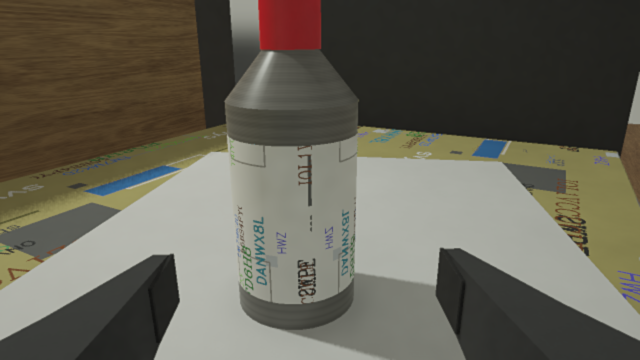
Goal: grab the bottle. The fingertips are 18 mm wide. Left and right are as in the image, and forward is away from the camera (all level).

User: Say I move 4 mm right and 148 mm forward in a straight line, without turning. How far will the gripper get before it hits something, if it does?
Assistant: About 78 mm
